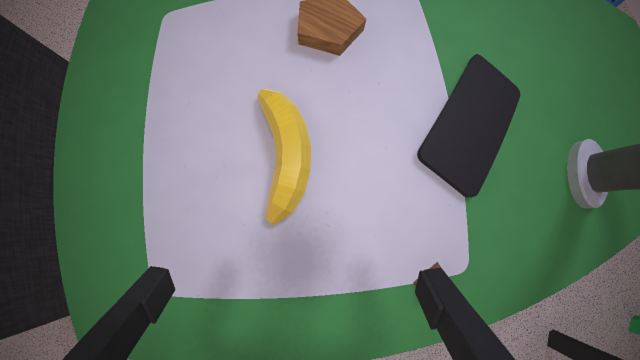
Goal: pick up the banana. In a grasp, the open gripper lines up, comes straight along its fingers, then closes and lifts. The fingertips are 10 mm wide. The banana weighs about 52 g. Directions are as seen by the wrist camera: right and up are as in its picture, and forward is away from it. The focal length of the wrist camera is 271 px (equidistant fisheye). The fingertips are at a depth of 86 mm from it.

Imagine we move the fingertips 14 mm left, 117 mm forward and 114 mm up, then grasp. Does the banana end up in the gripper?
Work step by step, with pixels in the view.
Open fingertips: [234, 83] and [344, 79]
Their height above the table: 41 mm
Way in: clear.
Between the pads: nothing. They close 31 mm to the side of it.
Answer: No

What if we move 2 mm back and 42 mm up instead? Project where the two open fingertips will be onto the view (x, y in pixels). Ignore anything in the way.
[163, 163] and [423, 159]

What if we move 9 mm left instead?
[153, 276] and [392, 283]

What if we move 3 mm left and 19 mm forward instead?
[187, 264] and [394, 265]

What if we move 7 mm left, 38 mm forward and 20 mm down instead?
[200, 289] and [374, 291]

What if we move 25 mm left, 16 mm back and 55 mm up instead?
[90, 127] and [352, 107]

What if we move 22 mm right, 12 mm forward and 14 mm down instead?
[240, 306] and [452, 296]

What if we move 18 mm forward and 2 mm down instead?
[193, 270] and [401, 270]
